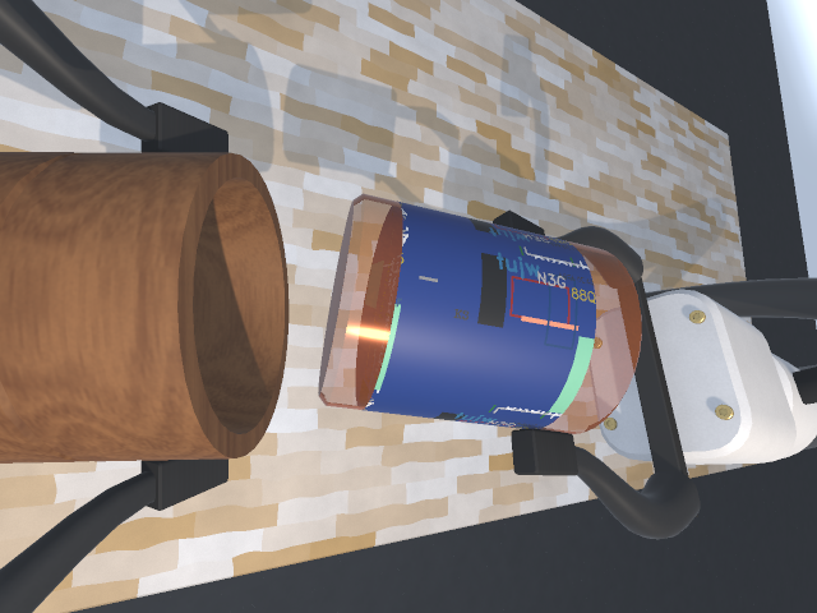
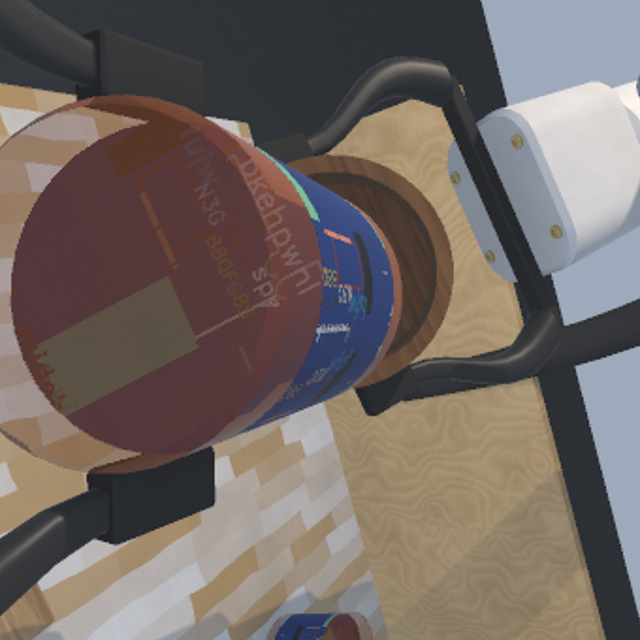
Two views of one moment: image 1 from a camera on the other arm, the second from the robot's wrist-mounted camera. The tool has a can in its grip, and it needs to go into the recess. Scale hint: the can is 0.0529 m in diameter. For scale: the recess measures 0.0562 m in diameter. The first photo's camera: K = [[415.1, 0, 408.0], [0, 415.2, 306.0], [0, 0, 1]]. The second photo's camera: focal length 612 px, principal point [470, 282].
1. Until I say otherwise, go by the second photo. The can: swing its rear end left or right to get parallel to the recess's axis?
Right
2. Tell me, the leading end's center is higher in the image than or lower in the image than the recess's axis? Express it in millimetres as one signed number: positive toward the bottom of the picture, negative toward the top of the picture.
5
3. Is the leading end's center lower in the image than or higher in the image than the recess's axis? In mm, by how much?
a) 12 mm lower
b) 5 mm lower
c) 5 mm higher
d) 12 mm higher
b
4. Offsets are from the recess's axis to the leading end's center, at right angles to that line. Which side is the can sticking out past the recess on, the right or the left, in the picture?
left
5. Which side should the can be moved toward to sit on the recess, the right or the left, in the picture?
right
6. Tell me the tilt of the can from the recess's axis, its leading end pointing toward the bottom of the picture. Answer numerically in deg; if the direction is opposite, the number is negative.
5
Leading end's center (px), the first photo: [335, 297]
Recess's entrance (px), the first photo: [252, 305]
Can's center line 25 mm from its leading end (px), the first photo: [429, 314]
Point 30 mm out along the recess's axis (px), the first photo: [383, 304]
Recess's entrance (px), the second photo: [336, 273]
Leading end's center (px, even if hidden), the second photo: [299, 296]
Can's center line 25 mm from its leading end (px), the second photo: [252, 292]
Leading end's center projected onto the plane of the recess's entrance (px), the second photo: [309, 292]
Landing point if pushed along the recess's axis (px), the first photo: [264, 298]
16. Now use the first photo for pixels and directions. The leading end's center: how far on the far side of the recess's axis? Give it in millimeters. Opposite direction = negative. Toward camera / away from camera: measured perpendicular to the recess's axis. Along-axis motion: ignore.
9
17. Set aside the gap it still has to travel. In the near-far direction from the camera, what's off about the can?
It's too far from the camera.
